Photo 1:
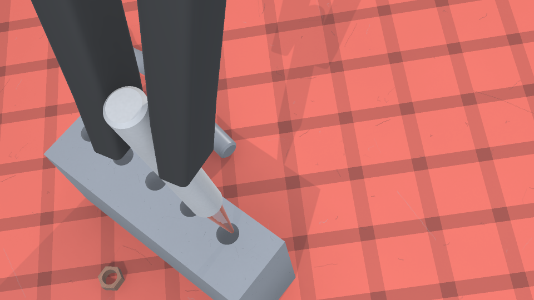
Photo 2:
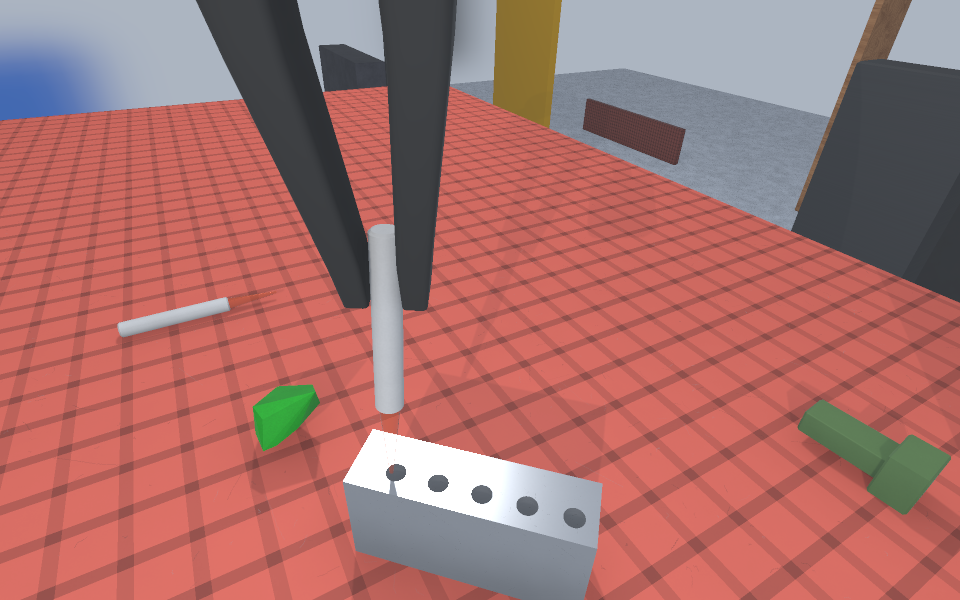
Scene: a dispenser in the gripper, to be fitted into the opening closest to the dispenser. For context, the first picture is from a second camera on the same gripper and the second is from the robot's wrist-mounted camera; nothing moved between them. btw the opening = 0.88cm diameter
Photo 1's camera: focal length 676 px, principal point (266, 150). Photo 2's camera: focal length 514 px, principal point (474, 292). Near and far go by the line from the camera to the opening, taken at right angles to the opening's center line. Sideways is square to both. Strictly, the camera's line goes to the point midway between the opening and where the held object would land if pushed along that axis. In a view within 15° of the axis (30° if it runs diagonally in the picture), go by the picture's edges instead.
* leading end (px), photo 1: (232, 231)
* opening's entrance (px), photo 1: (227, 233)
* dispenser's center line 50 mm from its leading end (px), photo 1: (194, 188)
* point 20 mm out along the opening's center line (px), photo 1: (218, 215)
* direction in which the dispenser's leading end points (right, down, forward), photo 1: [0.18, 0.37, 0.91]
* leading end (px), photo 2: (391, 472)
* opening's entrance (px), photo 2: (396, 472)
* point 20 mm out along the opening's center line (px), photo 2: (392, 440)
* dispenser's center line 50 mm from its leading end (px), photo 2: (388, 376)
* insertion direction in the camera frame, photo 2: [-0.02, 0.84, 0.55]
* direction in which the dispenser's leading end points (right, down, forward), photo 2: [-0.06, 0.88, 0.48]
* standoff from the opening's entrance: 0.002 m
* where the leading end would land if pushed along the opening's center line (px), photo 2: (391, 474)
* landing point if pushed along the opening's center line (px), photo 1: (232, 232)
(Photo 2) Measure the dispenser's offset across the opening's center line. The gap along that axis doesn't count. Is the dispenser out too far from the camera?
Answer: No
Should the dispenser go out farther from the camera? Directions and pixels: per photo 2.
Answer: Yes
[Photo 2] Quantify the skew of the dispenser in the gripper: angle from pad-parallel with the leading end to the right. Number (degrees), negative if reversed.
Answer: -2.0
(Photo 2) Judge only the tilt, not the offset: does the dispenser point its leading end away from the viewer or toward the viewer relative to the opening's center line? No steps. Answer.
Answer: toward
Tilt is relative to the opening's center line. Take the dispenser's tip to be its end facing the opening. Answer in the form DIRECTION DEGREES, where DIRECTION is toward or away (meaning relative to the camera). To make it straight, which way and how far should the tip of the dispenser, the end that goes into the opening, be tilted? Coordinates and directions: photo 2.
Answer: away 3.9
